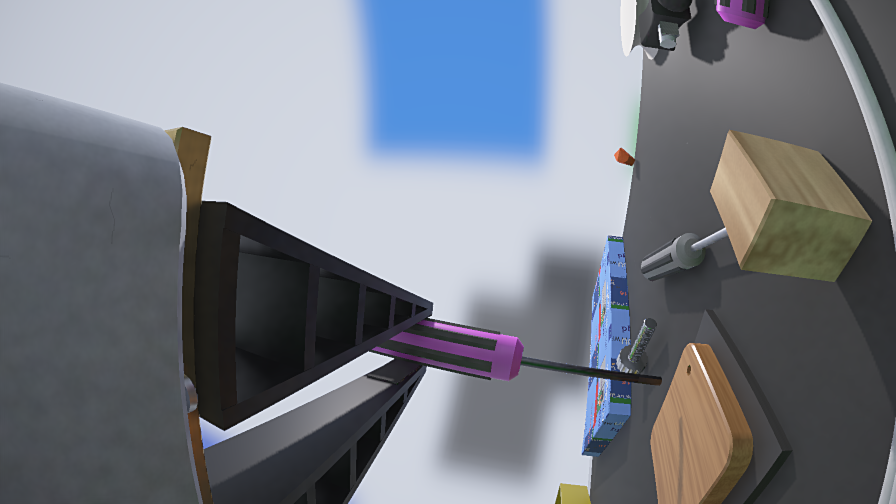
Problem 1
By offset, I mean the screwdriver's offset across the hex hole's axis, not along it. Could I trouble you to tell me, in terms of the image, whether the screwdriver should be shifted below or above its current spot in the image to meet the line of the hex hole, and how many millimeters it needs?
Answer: Above, 5 mm

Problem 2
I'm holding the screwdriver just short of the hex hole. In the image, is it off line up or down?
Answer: down

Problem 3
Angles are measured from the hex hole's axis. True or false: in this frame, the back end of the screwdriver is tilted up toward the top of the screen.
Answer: True

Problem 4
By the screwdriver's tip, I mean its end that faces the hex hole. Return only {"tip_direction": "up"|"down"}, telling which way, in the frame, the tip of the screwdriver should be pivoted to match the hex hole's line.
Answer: {"tip_direction": "up"}

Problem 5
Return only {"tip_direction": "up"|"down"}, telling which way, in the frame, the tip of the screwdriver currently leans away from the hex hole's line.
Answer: {"tip_direction": "down"}

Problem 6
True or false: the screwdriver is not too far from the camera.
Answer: False
